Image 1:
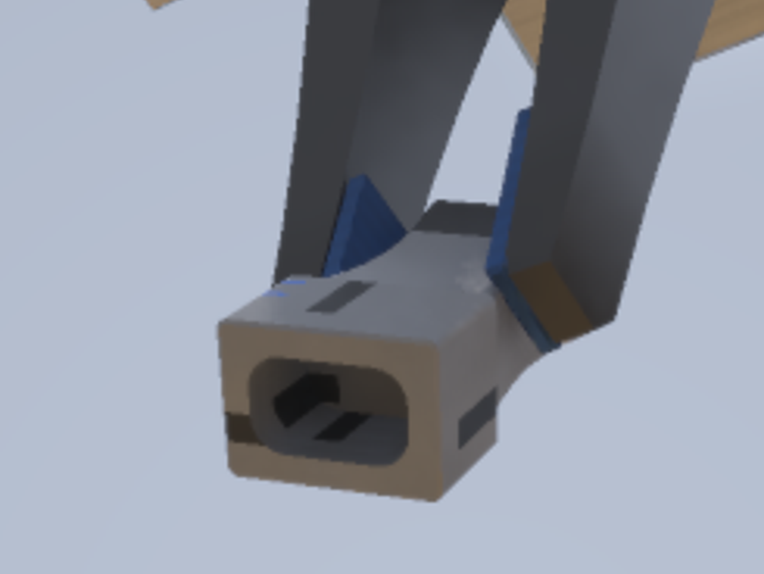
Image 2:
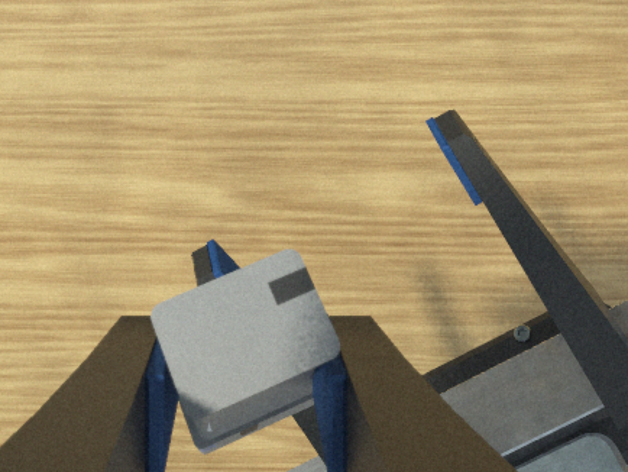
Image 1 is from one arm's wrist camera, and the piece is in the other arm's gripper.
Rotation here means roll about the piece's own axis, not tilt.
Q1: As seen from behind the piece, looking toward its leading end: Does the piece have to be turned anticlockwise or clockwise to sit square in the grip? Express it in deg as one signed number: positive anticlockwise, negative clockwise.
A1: -23

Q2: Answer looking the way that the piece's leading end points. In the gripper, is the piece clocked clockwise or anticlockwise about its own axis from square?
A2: Anticlockwise

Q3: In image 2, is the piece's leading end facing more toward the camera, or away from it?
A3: Away

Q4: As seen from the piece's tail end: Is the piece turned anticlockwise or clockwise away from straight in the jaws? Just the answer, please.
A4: Anticlockwise
